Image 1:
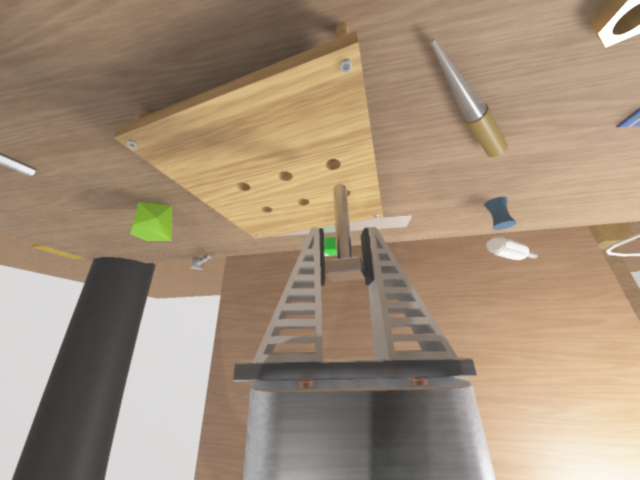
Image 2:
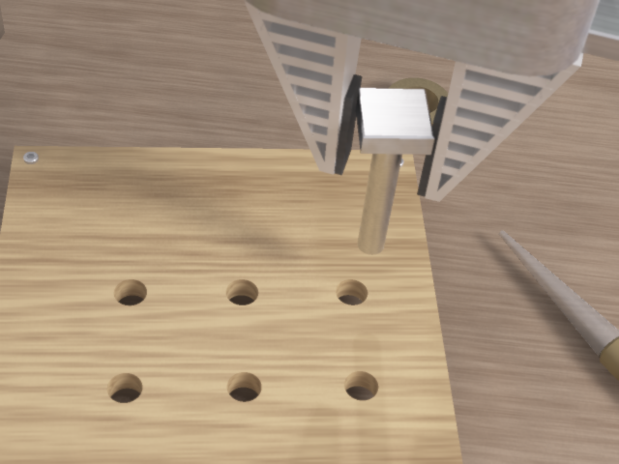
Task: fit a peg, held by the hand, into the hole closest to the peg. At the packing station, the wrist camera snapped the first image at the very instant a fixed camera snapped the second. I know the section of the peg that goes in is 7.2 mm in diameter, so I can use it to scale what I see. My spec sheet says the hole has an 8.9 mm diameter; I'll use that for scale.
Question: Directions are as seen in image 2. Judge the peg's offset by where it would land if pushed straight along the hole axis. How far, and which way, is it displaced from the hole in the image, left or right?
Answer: 3 mm right
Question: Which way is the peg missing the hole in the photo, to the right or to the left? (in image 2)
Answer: It's missing it to the right.
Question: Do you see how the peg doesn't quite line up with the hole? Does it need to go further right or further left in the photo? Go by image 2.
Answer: It needs to go further left.
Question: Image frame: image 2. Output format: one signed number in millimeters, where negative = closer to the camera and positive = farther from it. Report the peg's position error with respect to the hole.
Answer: 2
